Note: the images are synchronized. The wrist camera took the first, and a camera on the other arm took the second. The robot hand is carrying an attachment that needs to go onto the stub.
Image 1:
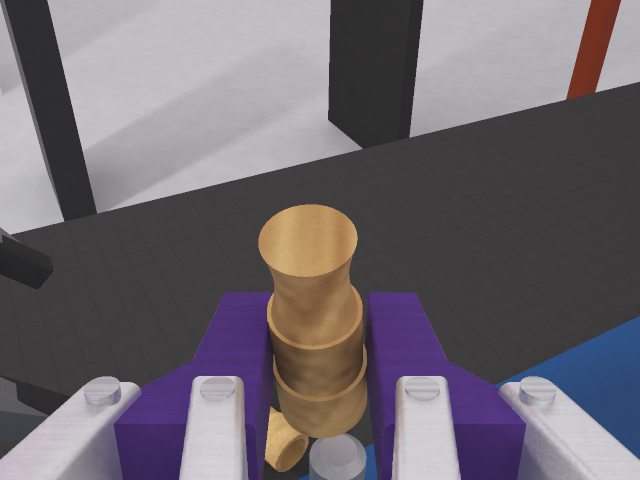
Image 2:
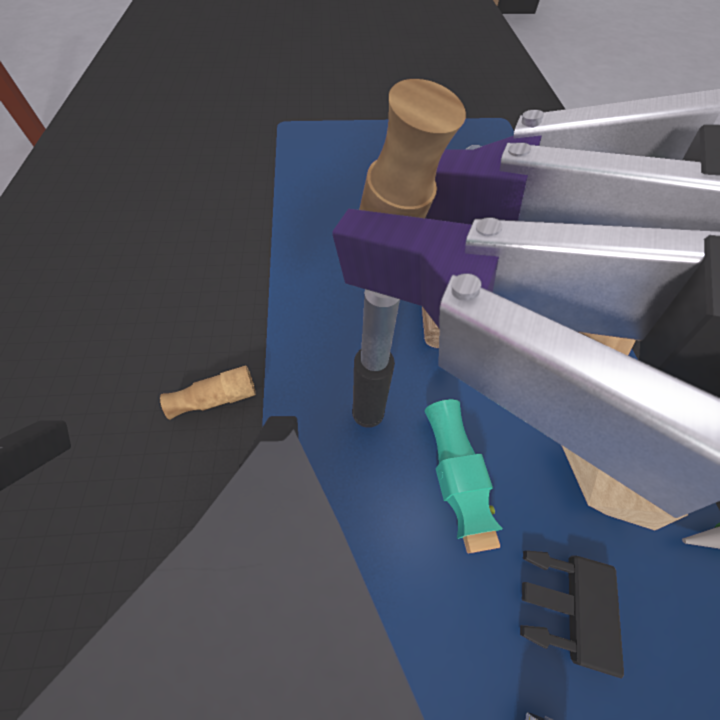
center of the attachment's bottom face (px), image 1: [323, 397]
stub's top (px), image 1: [338, 449]
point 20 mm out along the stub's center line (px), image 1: [341, 383]
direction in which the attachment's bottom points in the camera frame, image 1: [0.05, 0.68, 0.73]
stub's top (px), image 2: [383, 288]
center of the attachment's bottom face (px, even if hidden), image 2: [375, 262]
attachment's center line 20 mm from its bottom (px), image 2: [392, 210]
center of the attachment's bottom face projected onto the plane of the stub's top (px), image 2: [372, 293]
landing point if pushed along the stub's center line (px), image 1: [322, 440]
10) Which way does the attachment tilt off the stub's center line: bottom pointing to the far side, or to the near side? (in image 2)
far side
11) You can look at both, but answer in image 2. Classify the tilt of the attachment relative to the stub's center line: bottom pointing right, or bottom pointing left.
left
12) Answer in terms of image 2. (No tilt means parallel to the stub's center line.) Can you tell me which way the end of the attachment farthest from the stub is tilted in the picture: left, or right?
Right
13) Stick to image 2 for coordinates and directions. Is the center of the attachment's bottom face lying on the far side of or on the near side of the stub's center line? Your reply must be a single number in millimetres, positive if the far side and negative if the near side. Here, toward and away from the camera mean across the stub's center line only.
-2
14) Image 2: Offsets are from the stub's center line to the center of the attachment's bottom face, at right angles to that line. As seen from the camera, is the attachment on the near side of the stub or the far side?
near
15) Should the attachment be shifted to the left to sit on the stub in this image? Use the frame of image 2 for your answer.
No
